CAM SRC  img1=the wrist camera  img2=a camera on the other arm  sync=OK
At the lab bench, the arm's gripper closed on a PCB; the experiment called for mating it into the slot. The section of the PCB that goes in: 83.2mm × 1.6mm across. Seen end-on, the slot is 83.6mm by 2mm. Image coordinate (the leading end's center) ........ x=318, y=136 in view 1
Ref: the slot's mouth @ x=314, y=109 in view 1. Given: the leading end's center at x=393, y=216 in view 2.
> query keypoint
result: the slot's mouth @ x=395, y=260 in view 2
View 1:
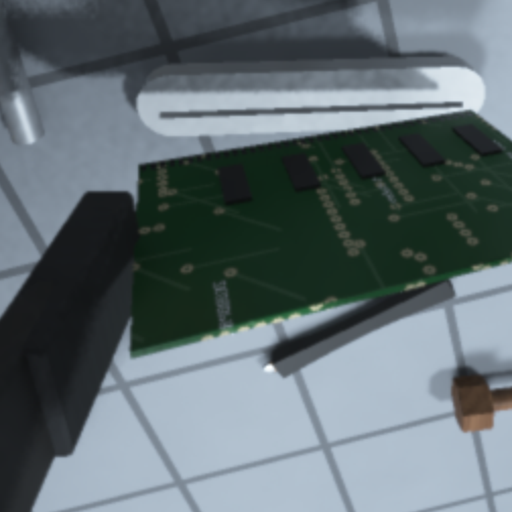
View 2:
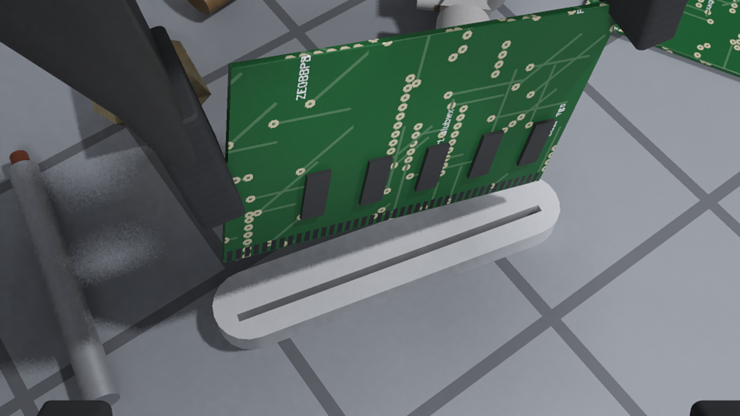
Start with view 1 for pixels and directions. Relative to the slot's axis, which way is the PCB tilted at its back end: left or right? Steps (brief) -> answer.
Leading end at x=318, y=136
50 mm back along its center line: x=395, y=264
If it were straight, that would be at x=335, y=297
The difference has a component of 63.3 px right
At about 6.02 px/mm, that's 63.3 / 6.02 = 10.5 mm
Its back end leans asin(10.5 / 50) = 12° that way, so its leading end points left
Final answer: right
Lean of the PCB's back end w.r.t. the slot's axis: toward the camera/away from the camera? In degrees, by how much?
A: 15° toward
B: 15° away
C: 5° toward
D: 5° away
C
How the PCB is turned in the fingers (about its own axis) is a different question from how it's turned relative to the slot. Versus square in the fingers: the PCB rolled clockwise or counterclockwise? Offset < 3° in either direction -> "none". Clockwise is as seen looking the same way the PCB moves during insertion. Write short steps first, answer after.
Across its leading end, its midline runs from x=148, y=165 to x=464, y=112
Square in the fingers, that would run from x=147, y=160 to x=464, y=116
So it's rolled about 2° counterclockwise
Final answer: none
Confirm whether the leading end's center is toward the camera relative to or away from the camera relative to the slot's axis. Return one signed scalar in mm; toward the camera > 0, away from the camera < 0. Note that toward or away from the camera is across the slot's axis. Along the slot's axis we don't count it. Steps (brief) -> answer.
View 1: leading end at x=318, y=136, slot at x=314, y=109
View 2: leading end at x=393, y=216, slot at x=395, y=260
Let g be the gap along the axis, d the offset away from view 1's camera, and s the offset to the right in view 1
s ≈ 0.2 mm
In view 1 it looks 6.6 mm out along the axis: 0.49 g + 0.87 d = 6.6
In view 2 it looks 10.4 mm out along the axis: 0.44 g - 0.76 d + 0.48 s = 10.4
Solving: g = 18.5 mm, d = -2.8 mm
Final answer: +2.8
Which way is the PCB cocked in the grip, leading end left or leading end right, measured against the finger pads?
left
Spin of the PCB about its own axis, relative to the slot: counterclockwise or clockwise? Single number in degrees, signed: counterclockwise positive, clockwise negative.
+1
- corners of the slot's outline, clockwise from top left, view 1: x=164, y=112, x=458, y=101, x=457, y=107, x=165, y=118
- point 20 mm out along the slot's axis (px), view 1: x=319, y=150
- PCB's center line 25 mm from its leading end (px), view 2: x=414, y=143
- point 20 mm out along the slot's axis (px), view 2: x=398, y=223
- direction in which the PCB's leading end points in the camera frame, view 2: [-0.16, 0.63, 0.76]
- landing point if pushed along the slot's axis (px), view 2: x=390, y=251
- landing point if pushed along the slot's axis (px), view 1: x=314, y=100
